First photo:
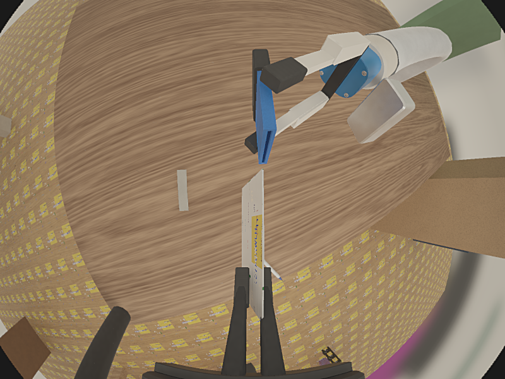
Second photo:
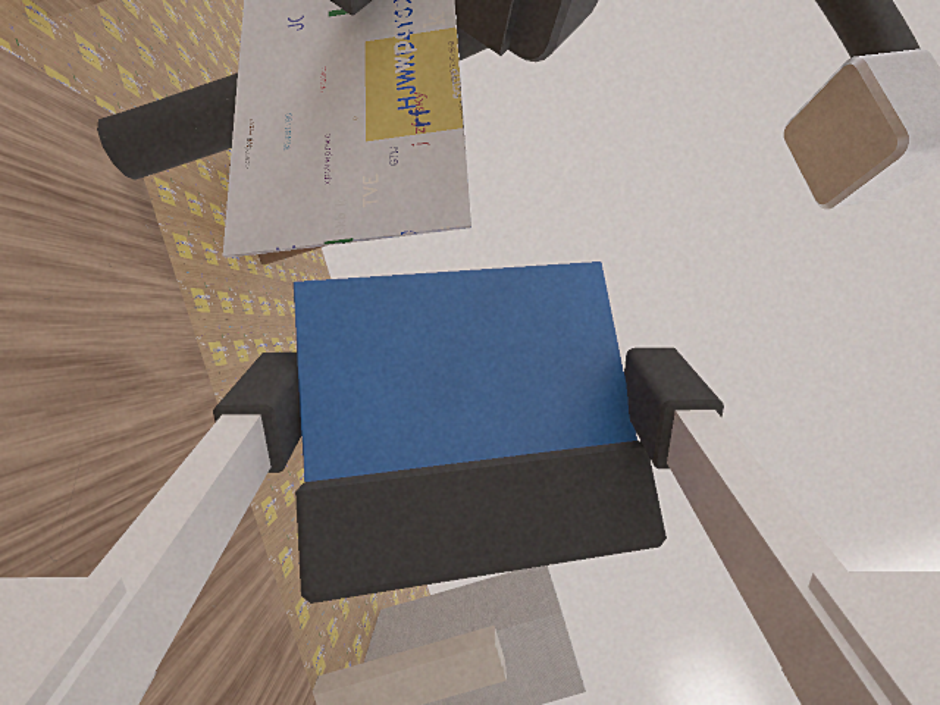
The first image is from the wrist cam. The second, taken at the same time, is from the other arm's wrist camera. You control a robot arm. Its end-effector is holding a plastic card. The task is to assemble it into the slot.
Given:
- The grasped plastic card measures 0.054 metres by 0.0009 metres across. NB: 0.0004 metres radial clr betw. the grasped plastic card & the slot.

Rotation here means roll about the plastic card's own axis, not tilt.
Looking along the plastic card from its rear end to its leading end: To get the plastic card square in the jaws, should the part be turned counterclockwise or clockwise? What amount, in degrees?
14.6° counterclockwise
